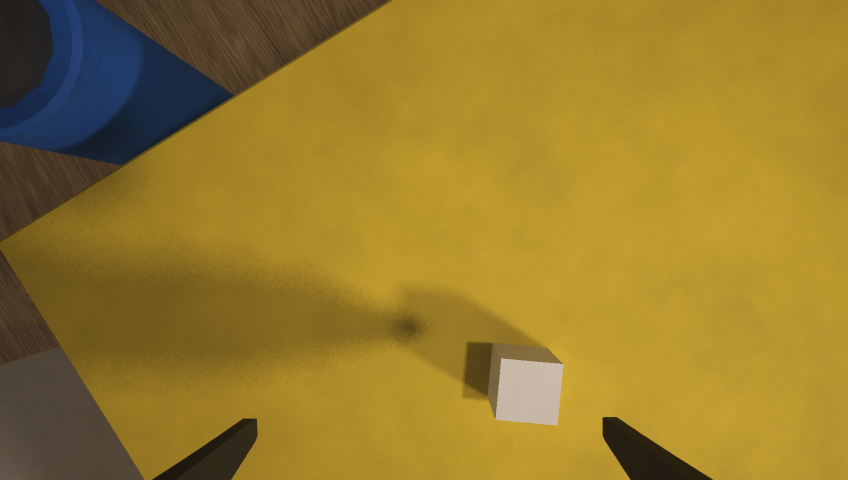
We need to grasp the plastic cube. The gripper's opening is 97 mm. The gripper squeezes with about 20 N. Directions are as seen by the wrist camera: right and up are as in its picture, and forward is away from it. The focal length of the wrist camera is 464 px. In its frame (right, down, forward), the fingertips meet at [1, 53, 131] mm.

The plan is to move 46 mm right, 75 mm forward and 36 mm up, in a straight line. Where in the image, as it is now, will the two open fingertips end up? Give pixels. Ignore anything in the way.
[420, 278] and [640, 276]

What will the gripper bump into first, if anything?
Nothing

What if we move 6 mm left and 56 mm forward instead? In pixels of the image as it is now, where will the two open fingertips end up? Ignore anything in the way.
[292, 371] and [533, 369]

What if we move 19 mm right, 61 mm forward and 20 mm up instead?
[357, 320] and [592, 319]

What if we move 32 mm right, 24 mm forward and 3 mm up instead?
[378, 388] and [670, 387]

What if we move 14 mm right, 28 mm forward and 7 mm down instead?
[328, 416] and [613, 415]

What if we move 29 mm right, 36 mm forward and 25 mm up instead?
[374, 318] and [645, 317]

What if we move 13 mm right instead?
[302, 427] and [647, 426]
